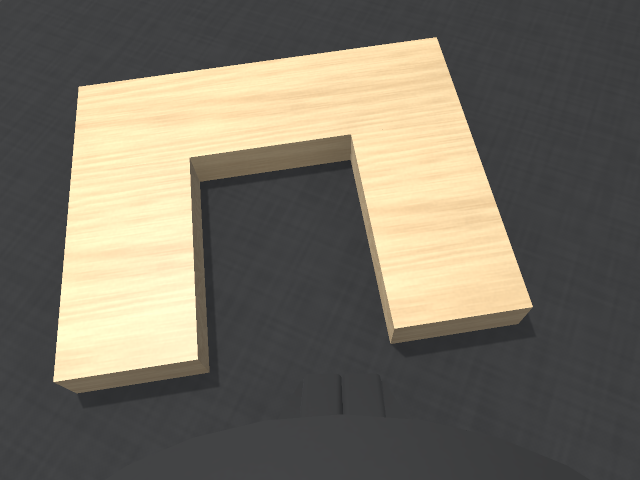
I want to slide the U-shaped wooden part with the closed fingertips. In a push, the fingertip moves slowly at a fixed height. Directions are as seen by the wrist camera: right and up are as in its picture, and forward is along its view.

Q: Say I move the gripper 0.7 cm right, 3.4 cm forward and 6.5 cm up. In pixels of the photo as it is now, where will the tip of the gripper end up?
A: (364, 119)

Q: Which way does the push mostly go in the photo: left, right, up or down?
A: up

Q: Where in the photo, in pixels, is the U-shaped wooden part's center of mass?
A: (275, 177)

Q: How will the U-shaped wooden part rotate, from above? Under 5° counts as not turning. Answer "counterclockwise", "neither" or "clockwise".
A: counterclockwise
